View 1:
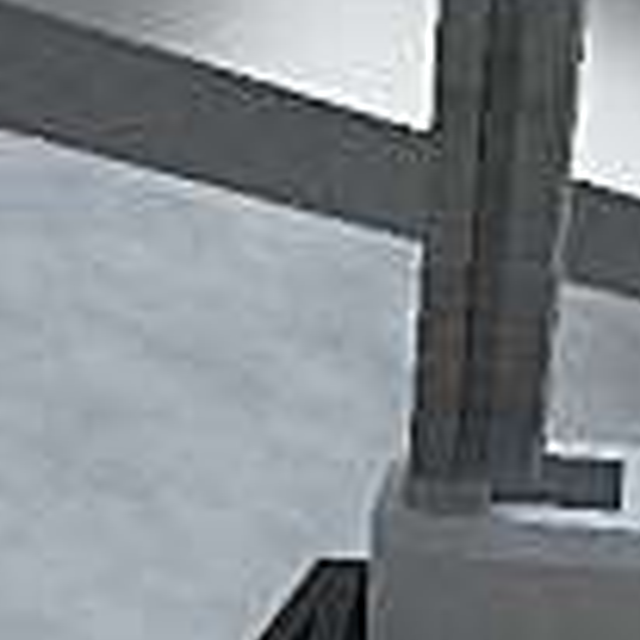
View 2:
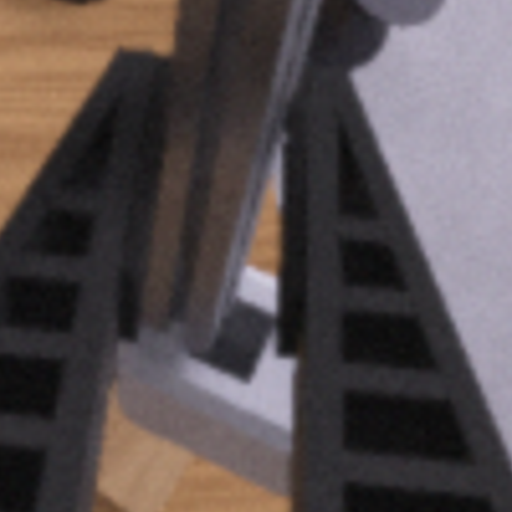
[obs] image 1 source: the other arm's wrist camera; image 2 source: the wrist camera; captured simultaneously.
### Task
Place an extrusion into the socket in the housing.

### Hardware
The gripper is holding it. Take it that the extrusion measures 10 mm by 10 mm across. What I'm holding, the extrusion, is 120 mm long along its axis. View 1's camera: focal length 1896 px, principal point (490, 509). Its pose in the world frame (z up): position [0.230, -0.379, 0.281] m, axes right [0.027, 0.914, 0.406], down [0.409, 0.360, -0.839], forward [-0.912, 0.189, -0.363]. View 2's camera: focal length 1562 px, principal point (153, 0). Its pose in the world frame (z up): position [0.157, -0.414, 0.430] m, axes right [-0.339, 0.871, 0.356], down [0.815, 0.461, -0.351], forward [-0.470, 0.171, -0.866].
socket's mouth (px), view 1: (556, 480)
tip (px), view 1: (478, 461)
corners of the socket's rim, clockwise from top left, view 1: (494, 450), (624, 460), (622, 512), (483, 502)
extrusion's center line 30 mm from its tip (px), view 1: (508, 89)
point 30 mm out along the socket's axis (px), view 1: (581, 108)
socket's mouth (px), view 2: (229, 333)
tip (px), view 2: (189, 309)
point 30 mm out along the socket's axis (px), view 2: (243, 258)
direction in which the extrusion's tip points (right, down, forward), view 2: [-0.04, 0.48, 0.87]
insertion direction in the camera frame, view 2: [-0.02, 0.49, 0.87]
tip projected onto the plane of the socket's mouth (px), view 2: (188, 311)
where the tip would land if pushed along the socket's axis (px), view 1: (478, 472)
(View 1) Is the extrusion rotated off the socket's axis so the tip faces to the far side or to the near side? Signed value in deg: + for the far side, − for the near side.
0
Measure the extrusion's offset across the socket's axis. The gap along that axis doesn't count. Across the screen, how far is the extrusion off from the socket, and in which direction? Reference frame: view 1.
6.3 mm to the left
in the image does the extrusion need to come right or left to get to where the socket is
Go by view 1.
right
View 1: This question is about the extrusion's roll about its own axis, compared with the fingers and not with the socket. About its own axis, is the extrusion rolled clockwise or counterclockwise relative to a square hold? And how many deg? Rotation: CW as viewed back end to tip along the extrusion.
clockwise, 22°
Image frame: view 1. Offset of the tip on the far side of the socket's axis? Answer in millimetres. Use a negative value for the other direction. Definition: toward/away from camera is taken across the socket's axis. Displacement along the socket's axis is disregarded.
0.7
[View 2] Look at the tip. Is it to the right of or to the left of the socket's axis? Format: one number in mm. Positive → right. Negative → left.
-6.0
